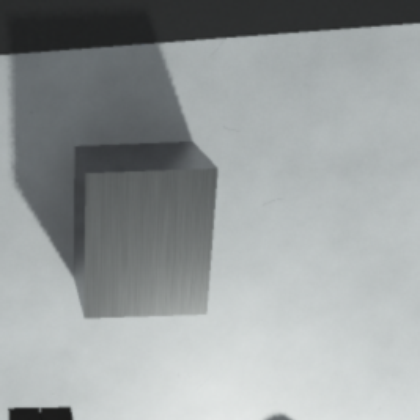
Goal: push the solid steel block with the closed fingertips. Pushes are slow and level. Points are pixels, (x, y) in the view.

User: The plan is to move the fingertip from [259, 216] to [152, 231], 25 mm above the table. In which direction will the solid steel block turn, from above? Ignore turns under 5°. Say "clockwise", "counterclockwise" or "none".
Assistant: none
